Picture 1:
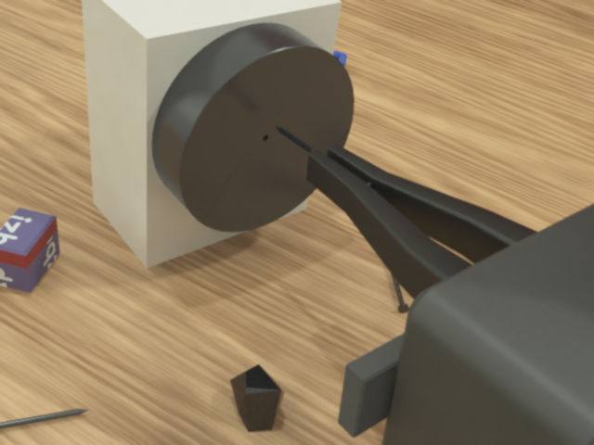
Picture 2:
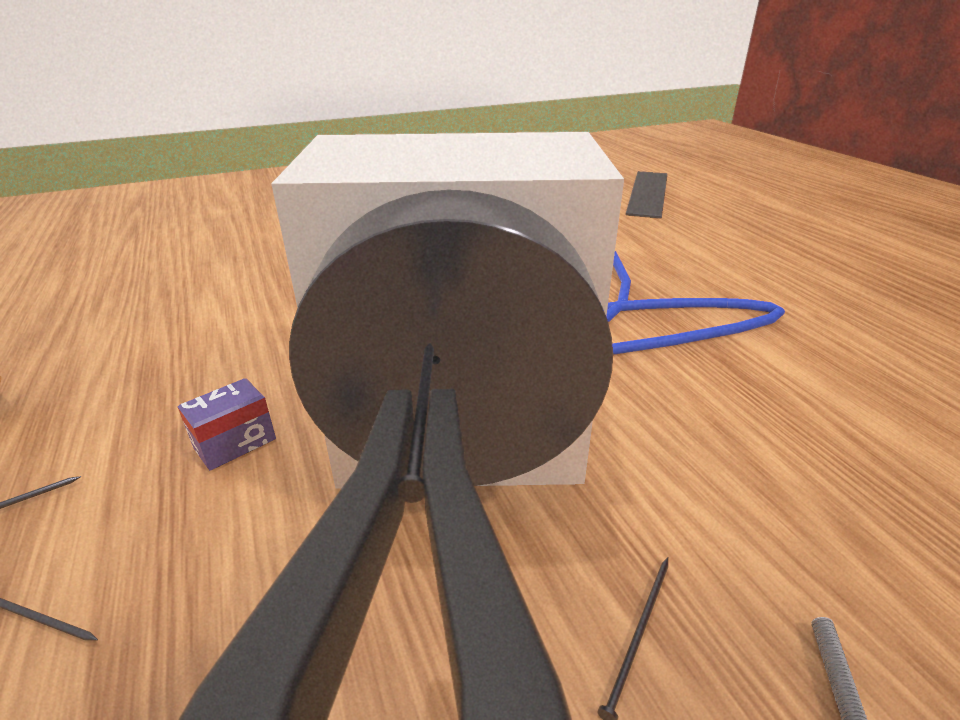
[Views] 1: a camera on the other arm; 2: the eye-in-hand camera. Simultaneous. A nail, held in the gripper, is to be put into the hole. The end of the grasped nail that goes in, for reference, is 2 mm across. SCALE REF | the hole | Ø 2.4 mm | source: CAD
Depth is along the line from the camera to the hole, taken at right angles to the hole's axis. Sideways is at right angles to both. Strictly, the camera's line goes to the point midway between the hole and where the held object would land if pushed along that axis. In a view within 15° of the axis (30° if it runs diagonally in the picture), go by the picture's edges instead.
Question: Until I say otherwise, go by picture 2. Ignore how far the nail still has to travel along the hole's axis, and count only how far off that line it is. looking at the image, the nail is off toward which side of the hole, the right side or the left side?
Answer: the left side
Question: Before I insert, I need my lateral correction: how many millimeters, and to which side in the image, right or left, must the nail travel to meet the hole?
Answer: 1.5 mm, right
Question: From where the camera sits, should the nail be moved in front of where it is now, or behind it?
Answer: behind
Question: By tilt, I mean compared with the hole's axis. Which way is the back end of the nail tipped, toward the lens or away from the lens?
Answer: Toward the lens
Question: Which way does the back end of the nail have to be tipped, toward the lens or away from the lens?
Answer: Away from the lens
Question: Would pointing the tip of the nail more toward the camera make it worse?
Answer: No
